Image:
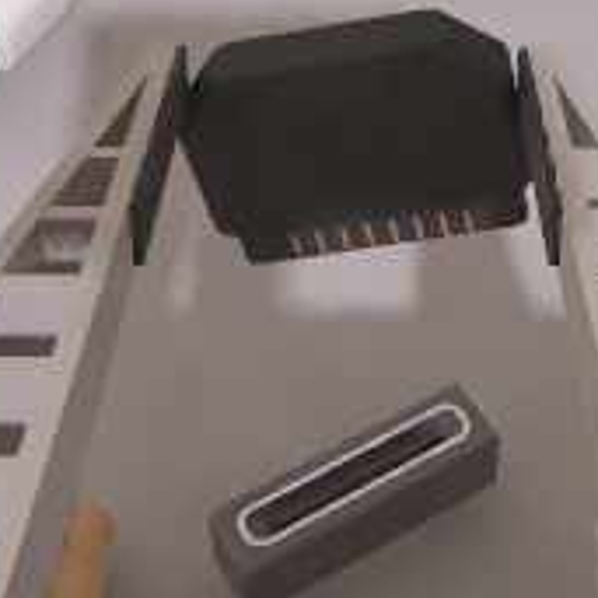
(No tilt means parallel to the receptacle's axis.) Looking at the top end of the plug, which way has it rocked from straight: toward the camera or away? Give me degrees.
Away from the camera, 2°

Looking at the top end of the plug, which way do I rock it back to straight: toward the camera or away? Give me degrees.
Toward the camera, 2°

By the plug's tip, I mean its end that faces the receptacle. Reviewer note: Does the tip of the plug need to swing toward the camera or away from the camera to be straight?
The tip needs to swing 2° away from the camera.

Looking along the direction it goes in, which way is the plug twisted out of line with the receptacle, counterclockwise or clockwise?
It's twisted 31° clockwise out of line.

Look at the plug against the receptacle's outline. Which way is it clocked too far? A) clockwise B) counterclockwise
A

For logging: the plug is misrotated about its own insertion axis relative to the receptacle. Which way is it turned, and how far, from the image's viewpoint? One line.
clockwise 31 degrees

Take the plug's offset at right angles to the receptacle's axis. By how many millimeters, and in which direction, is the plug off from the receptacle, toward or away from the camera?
2.4 mm away from the camera

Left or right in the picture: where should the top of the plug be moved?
Right

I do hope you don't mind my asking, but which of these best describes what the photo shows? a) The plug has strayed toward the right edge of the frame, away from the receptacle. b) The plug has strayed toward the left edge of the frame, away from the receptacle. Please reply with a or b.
a

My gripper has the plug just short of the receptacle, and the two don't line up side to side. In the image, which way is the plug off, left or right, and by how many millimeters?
Right, 3.6 mm
